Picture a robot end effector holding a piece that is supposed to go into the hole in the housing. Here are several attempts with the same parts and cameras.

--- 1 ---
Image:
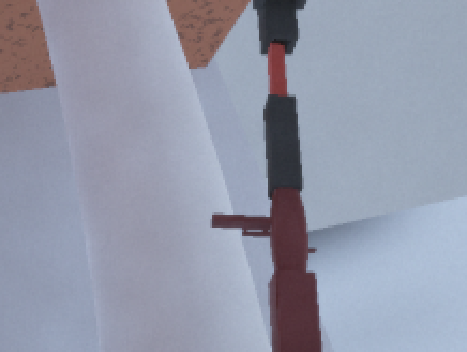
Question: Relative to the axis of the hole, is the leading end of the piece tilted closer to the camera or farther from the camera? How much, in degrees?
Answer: Farther, 5 degrees

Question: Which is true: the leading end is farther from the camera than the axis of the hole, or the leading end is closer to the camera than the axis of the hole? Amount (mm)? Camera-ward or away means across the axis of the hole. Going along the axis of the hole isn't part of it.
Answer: Closer, 1.6 mm

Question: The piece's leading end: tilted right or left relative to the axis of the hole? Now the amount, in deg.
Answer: Right, 1 degree

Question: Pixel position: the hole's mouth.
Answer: [279, 45]

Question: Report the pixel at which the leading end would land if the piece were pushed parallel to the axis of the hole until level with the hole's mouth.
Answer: [274, 41]

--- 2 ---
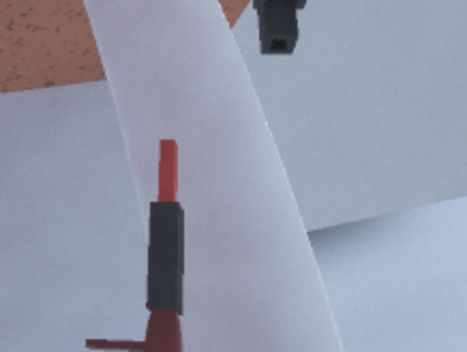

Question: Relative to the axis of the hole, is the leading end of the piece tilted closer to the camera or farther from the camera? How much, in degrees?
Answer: Closer, 1 degree

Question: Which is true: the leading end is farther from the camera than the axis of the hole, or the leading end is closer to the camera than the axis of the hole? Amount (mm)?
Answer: Closer, 3.4 mm

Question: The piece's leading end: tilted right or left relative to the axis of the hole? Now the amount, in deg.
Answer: Right, 3 degrees

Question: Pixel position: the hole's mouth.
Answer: [279, 45]

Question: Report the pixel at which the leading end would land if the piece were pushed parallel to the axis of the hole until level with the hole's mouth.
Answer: [167, 42]
